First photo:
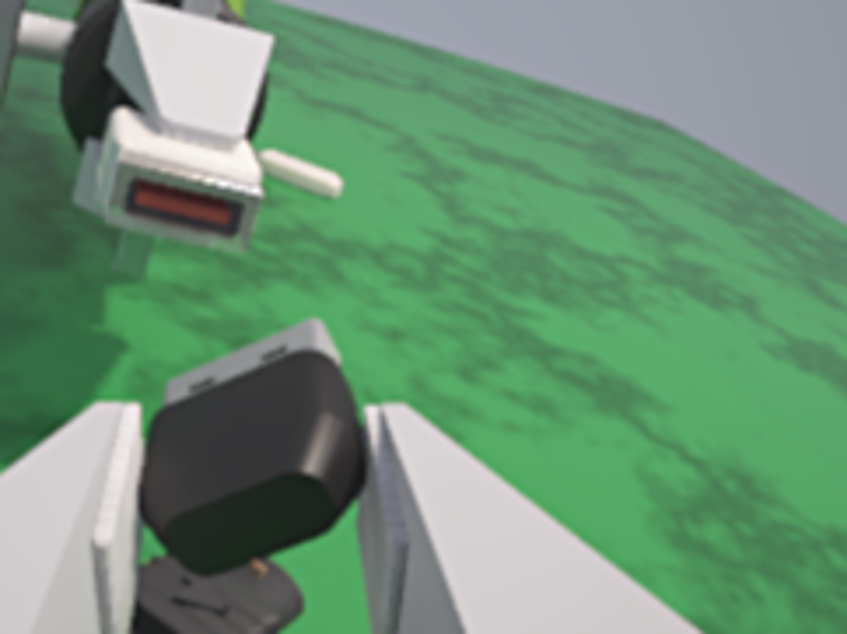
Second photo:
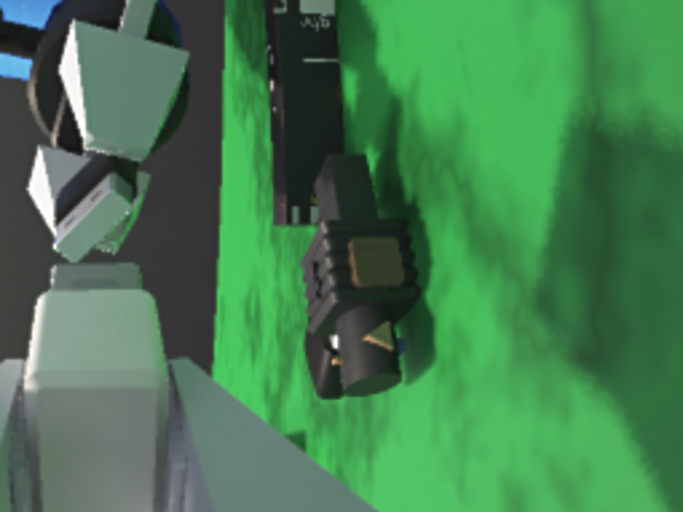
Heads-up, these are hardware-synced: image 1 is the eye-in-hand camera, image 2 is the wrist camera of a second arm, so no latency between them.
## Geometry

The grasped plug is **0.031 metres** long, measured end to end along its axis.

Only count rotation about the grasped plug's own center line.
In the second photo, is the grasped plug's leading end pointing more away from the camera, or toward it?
toward

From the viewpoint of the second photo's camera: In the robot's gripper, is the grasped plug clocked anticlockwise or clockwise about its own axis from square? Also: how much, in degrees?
clockwise, 27°

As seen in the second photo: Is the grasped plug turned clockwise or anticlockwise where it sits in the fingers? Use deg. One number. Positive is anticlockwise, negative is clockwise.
-27

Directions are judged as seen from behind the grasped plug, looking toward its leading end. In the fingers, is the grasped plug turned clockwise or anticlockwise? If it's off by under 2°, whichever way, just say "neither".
anticlockwise
